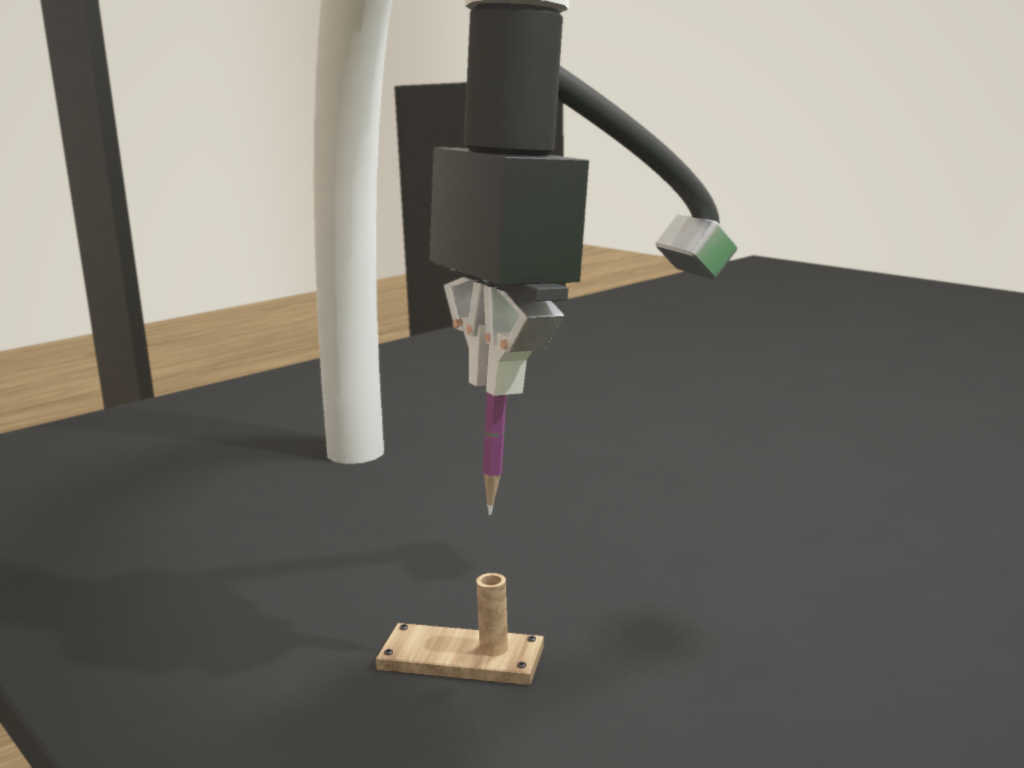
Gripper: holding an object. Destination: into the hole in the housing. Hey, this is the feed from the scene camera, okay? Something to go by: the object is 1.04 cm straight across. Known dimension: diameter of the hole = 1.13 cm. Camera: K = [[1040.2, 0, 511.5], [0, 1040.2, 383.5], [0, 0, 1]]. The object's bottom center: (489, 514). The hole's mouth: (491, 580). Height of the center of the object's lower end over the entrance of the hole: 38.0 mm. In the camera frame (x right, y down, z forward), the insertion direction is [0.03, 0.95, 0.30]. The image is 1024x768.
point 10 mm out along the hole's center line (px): (490, 563)
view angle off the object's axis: 68°
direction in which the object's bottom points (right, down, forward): [-0.06, 0.97, 0.25]
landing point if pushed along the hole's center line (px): (492, 580)
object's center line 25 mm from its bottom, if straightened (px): (488, 470)

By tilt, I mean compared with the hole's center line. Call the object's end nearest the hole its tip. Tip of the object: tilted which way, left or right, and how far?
5° to the left

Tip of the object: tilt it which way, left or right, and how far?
5° to the right

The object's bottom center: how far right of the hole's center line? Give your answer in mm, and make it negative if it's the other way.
+0.8

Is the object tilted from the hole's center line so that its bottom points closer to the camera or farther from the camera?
closer

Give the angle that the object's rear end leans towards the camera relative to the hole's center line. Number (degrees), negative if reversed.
-3
